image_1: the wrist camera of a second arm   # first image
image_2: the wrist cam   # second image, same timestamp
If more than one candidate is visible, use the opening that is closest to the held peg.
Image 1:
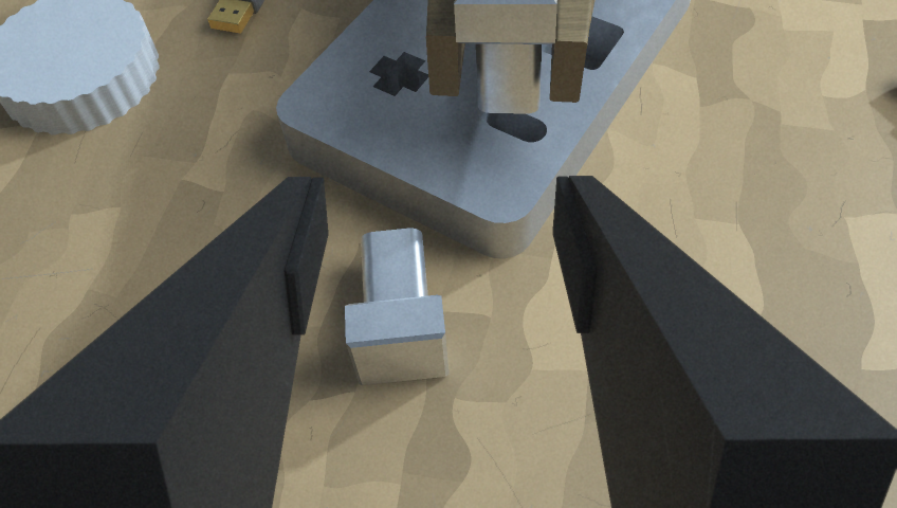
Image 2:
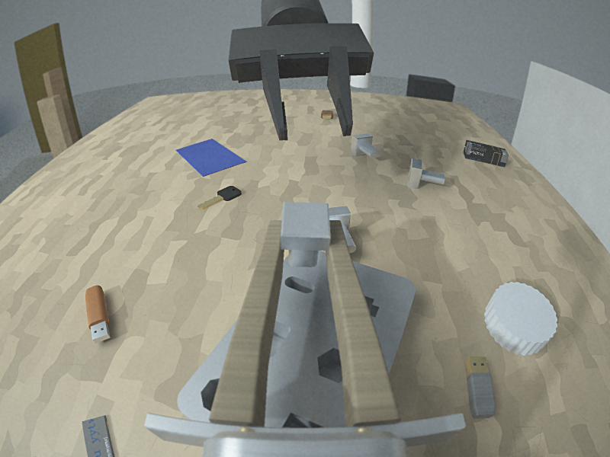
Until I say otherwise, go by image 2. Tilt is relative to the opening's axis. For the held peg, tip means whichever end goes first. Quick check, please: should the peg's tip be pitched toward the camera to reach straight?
Yes
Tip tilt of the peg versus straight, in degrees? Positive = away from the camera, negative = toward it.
+11°
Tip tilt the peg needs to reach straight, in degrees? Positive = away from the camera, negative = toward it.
-11°
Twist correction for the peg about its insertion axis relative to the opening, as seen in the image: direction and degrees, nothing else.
clockwise 26°
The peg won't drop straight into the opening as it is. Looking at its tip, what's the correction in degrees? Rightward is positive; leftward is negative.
+2°
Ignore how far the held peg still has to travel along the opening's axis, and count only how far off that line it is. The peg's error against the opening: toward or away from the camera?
Away
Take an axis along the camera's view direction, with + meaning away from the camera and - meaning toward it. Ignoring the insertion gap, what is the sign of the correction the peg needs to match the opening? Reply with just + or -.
-
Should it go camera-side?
Yes.
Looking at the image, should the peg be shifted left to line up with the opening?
Yes
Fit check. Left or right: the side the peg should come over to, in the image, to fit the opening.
Left
